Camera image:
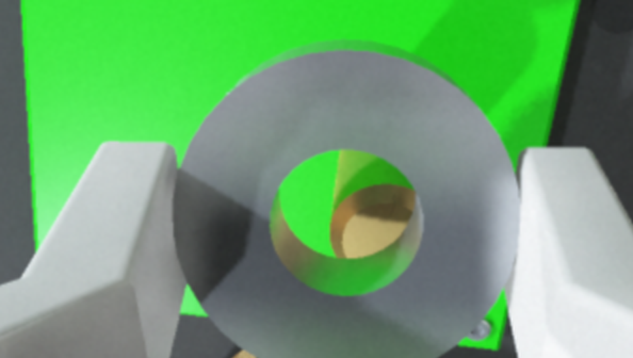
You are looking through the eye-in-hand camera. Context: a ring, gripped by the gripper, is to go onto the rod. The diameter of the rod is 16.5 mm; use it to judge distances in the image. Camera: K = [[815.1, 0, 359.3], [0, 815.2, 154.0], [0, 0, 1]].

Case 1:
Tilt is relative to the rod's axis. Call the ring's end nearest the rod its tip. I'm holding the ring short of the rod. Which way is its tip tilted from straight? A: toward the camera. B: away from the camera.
B

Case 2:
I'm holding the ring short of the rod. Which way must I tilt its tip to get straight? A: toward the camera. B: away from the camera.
A

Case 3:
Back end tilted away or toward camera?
toward

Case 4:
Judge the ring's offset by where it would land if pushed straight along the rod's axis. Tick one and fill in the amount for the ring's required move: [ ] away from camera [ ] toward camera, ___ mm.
Away from camera, 12 mm

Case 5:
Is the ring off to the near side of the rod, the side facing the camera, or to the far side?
near

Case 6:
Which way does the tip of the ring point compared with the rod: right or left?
Left

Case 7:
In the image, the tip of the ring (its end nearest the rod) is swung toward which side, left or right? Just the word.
left

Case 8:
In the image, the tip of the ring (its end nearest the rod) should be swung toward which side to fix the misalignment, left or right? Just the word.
right

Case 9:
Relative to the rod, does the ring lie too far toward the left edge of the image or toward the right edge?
It lies too far toward the left edge.

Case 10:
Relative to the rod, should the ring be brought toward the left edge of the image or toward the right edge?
It should be brought toward the right edge.

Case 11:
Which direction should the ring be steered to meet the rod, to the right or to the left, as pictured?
It should be steered to the right.
